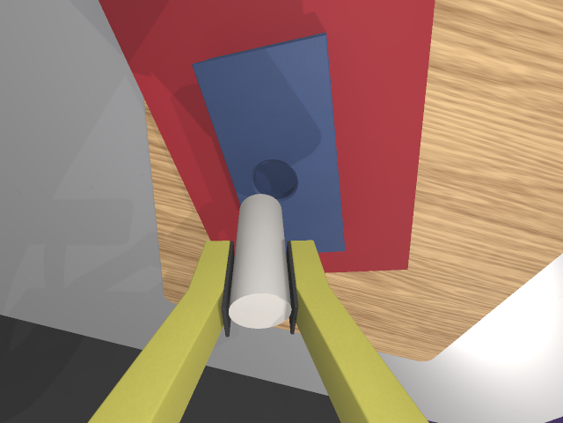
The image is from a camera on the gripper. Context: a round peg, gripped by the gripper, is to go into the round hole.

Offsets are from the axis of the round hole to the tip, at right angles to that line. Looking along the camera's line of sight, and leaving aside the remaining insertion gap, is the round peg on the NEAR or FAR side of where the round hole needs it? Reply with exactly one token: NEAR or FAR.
FAR
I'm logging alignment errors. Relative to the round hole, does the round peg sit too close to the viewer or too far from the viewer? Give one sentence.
It sits too far from the viewer.
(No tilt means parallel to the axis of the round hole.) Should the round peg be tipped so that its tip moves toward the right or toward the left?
Its tip should move toward the right.
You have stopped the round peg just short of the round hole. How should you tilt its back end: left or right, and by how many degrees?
Left, 11°
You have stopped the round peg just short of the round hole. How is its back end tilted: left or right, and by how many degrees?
Right, 11°
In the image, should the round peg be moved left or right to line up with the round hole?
Right
